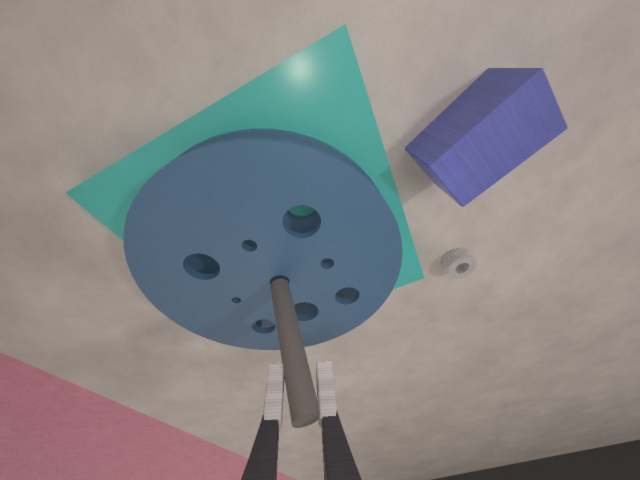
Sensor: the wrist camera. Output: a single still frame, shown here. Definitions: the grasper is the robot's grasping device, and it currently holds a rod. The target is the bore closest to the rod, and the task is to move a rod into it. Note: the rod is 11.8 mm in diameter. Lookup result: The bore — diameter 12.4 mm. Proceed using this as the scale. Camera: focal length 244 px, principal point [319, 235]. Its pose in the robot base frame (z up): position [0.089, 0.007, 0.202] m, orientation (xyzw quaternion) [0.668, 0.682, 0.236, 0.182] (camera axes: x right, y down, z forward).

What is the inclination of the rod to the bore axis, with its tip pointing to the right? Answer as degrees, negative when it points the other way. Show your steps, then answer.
Tip at [279, 285]
50 mm back along its center line: [294, 360]
If it were straight, that would be at [272, 363]
The difference has a component of 22.0 px to the right
At about 2.13 px/mm, that's 22.0 / 2.13 = 10.3 mm
Its tail end leans asin(10.3 / 50) = 12° that way, so its tip points to the left
Answer: -12
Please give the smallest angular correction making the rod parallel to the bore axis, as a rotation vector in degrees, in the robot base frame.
[12, 0, 0]
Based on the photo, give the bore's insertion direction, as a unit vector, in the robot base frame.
[0.00, 0.00, -1.00]
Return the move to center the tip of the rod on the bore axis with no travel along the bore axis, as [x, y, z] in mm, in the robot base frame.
[0.1, 0.0, 0.0]
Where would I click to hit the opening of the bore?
[279, 282]
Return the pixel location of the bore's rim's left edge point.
[270, 282]
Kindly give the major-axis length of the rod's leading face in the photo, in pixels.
19 px
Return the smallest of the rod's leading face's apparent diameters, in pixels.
13 px
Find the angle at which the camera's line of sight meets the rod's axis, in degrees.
46 degrees
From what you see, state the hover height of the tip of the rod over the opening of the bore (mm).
2.5 mm
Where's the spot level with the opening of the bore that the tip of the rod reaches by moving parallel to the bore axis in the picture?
[279, 282]
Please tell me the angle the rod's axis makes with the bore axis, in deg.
12 degrees
